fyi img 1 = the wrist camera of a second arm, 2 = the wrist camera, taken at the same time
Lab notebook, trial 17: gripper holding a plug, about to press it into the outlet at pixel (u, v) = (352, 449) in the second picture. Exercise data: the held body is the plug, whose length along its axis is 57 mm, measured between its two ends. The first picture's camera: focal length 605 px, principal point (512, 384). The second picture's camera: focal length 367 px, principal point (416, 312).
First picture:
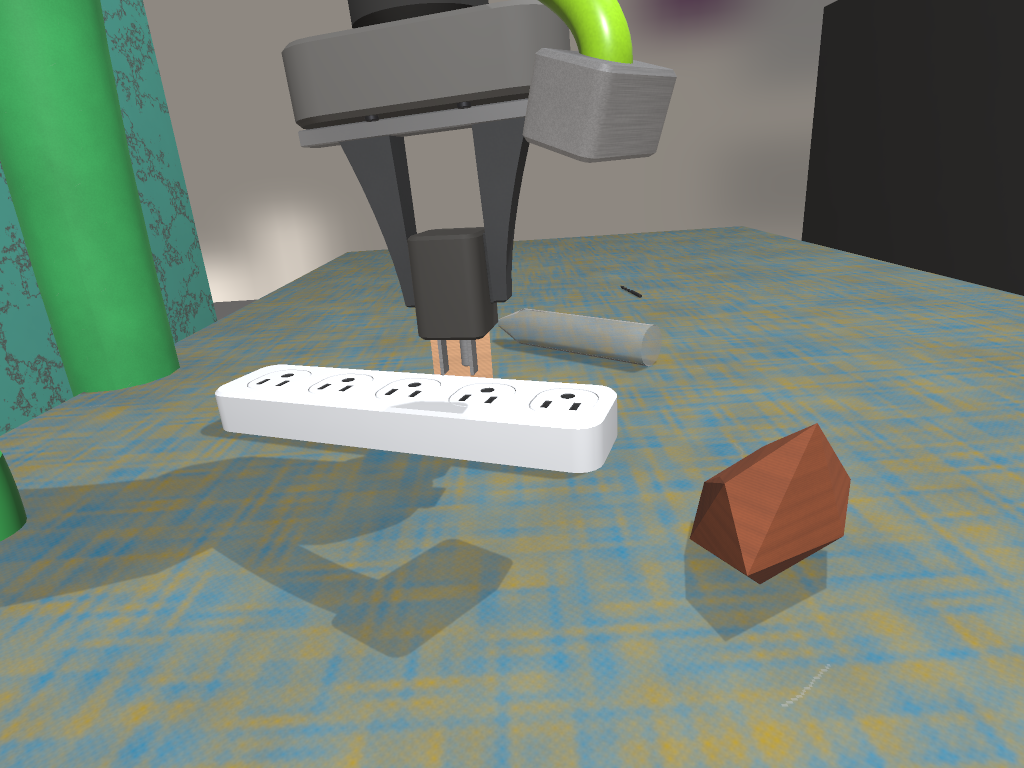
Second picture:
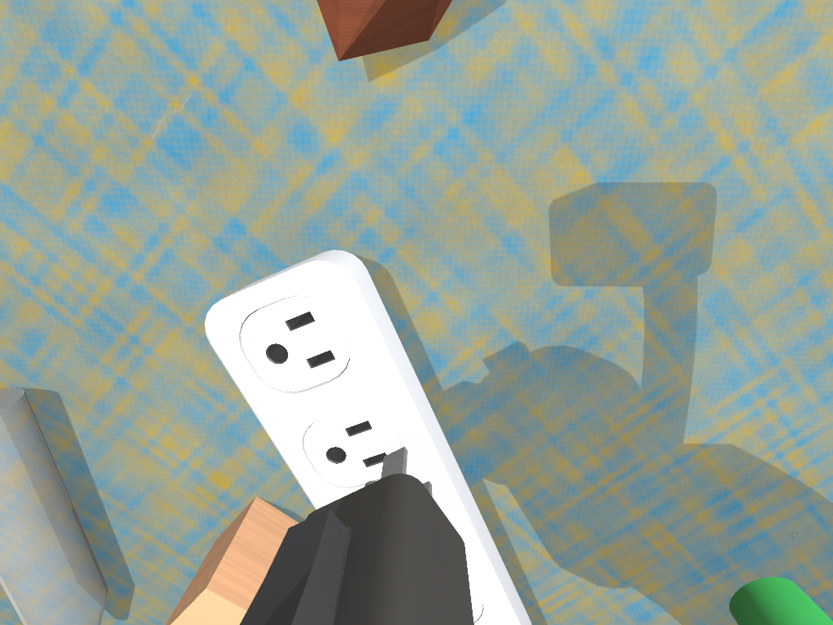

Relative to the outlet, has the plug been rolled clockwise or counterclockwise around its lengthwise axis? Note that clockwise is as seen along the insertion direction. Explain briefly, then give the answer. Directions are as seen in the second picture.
Across its tip, its midline runs from (366, 489) to (418, 465)
Matched to the outlet, that would run from (364, 486) to (420, 468)
So it's rolled about 8° counterclockwise
So: counterclockwise

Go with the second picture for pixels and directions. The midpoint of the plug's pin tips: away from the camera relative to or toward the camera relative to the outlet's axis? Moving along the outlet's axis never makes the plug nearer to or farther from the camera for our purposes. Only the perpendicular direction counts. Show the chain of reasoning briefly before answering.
The second picture: tip at (392, 477), outlet at (352, 449)
The first picture: tip at (463, 369), outlet at (482, 394)
Let g be the gap along the axis, d the offset away from the second picture's camera, and s the offset to the right in the second picture
s ≈ 12.8 mm
In the second picture it looks 4.4 mm out along the axis: 0.64 g + 0.76 d - 0.06 s = 4.4
In the first picture it looks 11.3 mm out along the axis: 0.94 g + 0.3 d - 0.18 s = 11.3
Solving: g = 16.8 mm, d = -7.4 mm
So: toward
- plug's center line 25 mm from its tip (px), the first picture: (457, 311)
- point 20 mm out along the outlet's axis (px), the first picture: (478, 352)
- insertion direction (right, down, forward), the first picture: [0.06, 0.94, 0.34]
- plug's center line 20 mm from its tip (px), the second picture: (384, 545)
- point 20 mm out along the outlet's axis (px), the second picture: (338, 500)
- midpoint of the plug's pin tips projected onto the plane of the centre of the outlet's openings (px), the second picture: (396, 437)
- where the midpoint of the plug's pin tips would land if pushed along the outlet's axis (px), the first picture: (466, 406)
